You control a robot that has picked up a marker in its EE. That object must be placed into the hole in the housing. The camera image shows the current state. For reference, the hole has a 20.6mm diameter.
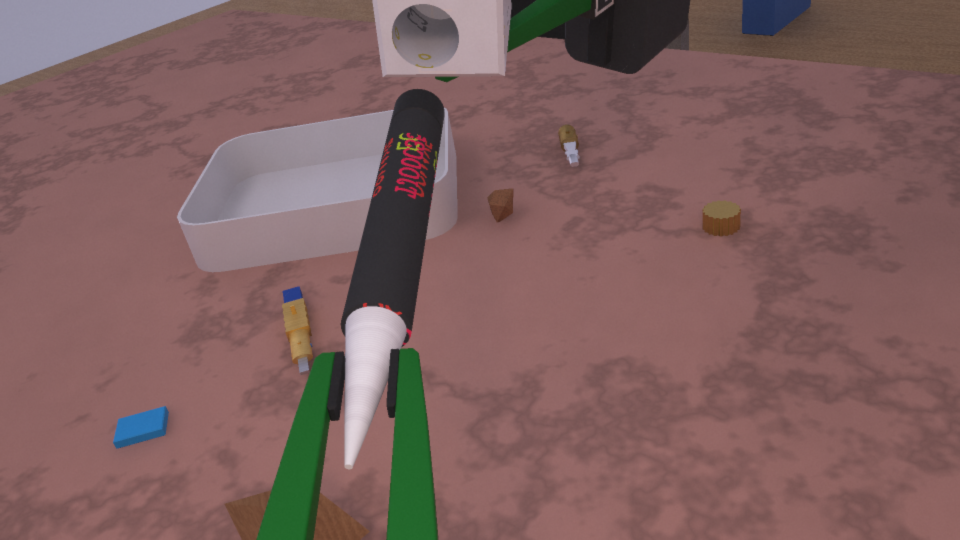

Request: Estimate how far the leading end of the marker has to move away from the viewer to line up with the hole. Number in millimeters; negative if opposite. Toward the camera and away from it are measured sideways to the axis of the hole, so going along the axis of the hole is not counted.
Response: -17
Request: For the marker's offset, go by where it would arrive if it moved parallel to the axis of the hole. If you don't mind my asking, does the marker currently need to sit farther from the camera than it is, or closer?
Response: closer
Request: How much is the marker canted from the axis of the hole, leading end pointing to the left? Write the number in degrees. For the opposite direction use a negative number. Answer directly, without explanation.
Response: +1.4
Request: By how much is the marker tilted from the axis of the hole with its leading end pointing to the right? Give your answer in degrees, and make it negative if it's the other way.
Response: -1.4
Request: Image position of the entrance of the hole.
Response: x=425, y=36
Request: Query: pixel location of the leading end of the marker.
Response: x=419, y=109
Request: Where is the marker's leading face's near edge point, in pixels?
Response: x=424, y=91
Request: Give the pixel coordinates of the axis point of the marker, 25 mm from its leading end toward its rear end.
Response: x=410, y=154
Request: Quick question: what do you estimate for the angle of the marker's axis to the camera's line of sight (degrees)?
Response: 30.5
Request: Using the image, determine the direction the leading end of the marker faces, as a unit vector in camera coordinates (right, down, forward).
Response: [0.04, -0.66, 0.75]
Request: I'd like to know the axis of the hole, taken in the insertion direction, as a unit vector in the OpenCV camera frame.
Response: [0.07, -0.65, 0.75]
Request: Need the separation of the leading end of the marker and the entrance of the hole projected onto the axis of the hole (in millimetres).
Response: 13
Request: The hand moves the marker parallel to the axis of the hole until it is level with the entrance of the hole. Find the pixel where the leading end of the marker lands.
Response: x=424, y=90
